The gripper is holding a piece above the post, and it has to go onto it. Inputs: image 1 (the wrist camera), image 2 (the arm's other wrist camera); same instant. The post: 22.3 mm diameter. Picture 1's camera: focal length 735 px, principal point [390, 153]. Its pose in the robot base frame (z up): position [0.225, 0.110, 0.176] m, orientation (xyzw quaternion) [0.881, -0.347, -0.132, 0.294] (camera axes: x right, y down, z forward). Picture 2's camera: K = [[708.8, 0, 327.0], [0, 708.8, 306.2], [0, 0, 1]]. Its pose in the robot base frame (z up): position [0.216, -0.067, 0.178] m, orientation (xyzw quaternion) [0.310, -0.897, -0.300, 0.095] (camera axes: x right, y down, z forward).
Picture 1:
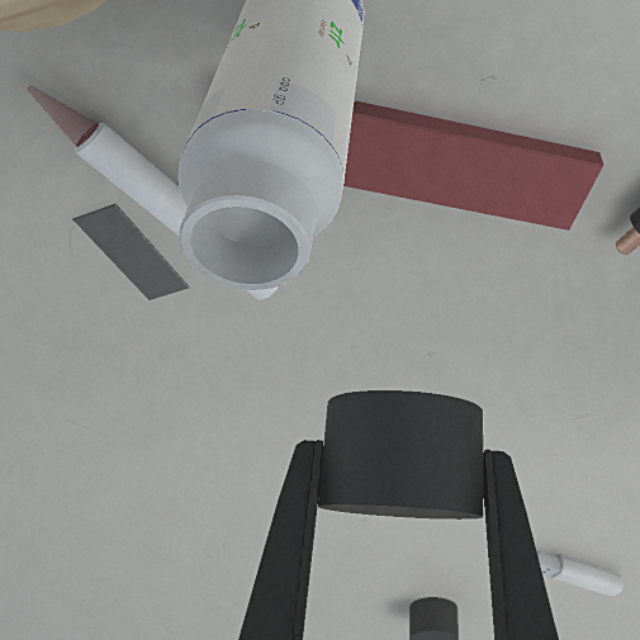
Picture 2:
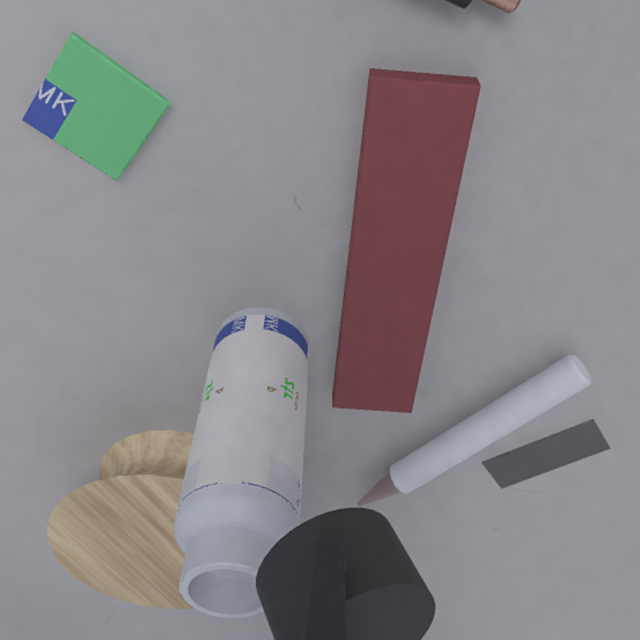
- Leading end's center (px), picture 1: [405, 406]
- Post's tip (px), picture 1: [244, 247]
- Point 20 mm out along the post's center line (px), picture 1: [219, 343]
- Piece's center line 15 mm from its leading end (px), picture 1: [400, 499]
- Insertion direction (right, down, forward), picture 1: [0.03, -0.61, 0.79]
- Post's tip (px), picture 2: [228, 592]
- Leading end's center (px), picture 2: [325, 559]
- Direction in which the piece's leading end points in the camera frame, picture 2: [-0.38, -0.53, 0.76]
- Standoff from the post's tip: 12.0 mm
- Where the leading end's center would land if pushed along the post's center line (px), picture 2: [326, 506]
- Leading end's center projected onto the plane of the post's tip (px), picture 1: [405, 350]
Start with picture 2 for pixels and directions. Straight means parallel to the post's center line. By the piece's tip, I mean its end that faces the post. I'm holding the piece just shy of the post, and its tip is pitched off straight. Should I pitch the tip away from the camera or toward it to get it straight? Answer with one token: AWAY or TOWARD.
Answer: TOWARD
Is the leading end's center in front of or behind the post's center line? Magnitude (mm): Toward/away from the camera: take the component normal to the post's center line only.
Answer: In front, 33.4 mm
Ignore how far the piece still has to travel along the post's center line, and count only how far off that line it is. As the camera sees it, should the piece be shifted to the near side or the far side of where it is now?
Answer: the far side
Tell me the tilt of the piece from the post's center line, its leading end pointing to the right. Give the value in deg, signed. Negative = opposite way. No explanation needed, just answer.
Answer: -22.9
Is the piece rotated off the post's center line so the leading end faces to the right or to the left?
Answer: Left
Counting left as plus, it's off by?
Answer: -19.3 mm
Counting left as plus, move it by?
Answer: 19.3 mm
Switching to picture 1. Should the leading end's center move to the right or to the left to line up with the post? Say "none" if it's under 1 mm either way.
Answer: Left
